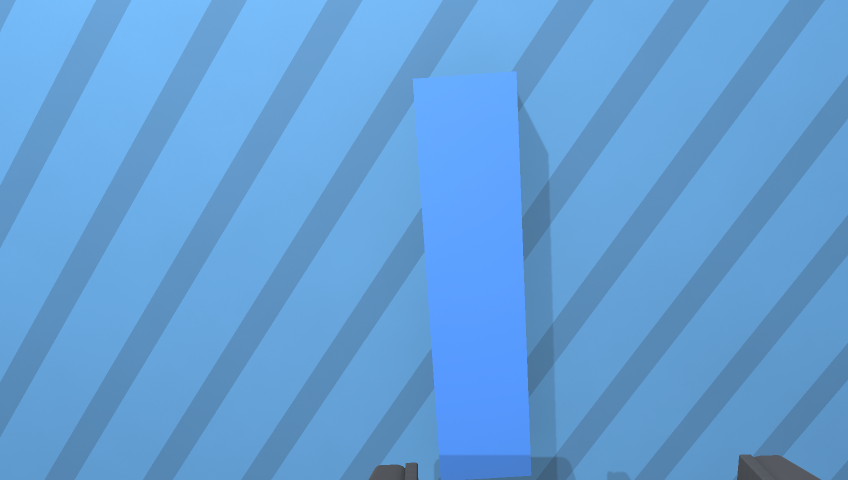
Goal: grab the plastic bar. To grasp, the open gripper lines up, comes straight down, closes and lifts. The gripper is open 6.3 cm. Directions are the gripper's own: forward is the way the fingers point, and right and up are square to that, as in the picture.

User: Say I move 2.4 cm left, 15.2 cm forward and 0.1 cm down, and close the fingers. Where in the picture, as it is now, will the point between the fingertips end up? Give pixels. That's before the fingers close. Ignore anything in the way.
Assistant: (438, 282)

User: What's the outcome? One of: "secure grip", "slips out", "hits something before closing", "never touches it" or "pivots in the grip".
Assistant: hits something before closing

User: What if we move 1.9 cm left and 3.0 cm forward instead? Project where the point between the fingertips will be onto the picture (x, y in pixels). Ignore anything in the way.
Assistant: (470, 406)

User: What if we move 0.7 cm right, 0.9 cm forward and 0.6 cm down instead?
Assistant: (596, 474)

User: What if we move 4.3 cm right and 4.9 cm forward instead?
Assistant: (685, 369)

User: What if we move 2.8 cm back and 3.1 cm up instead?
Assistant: (633, 394)

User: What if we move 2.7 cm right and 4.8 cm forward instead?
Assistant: (629, 371)

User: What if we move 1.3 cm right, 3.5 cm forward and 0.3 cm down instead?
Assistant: (591, 406)
